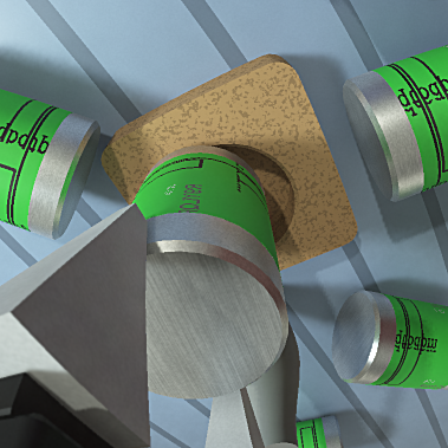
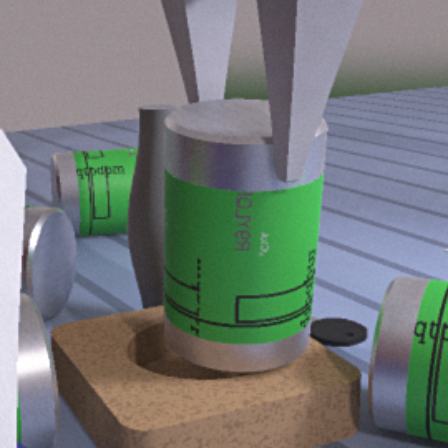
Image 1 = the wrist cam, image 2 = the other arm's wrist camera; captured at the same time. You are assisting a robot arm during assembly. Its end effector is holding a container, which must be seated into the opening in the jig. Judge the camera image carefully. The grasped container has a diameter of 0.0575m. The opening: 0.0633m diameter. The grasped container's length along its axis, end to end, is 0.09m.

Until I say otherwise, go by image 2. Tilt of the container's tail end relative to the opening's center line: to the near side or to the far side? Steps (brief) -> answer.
If it were straight, the container would be seen about 66° from end-on
It's seen about 60° from end-on
Its tail end leans 66 - 60 = 6° to the near side, so its leading end points to the far side
Final answer: Near side
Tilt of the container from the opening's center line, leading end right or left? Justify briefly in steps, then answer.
Leading end at (235, 337)
50 mm back along its center line: (241, 220)
If it were straight, that would be at (236, 216)
The difference has a component of 4.1 px right
At about 2.67 px/mm, that's 4.1 / 2.67 = 1.5 mm
Its tail end leans asin(1.5 / 50) = 2° that way, so its leading end points left
Final answer: Left
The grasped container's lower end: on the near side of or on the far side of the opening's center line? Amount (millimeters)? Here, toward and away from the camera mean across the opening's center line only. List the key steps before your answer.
Image 2: leading end at (235, 337), opening at (204, 342)
Image 1: leading end at (202, 204), opening at (229, 210)
Let g be the gap along the axis, d the offset away from image 2's camera, and s the offset to the right in image 2
s ≈ 12.6 mm
In image 2 it looks 1.9 mm out along the axis: 0.91 g + 0.41 d - 0.01 s = 1.9
In image 1 it looks -3.2 mm out along the axis: 0.5 g + 0.86 d - 0.06 s = -3.2
Solving: g = 4.8 mm, d = -5.6 mm
Final answer: 5.6 mm to the near side
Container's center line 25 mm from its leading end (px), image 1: (199, 229)
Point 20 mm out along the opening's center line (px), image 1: (230, 233)
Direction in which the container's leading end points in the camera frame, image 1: [0.04, -0.50, 0.87]
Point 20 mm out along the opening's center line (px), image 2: (204, 296)
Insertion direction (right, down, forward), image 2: [0.02, 0.95, 0.30]
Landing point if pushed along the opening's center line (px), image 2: (235, 348)
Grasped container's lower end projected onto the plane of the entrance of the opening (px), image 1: (202, 200)
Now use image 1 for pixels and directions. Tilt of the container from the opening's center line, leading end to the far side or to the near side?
Far side
